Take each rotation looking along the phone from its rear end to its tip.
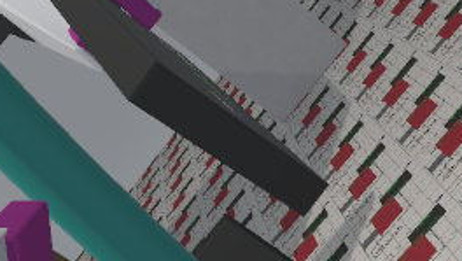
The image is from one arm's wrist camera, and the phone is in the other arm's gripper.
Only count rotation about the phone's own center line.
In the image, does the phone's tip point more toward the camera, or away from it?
Toward
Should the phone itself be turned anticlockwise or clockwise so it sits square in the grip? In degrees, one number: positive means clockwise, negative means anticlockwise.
-5
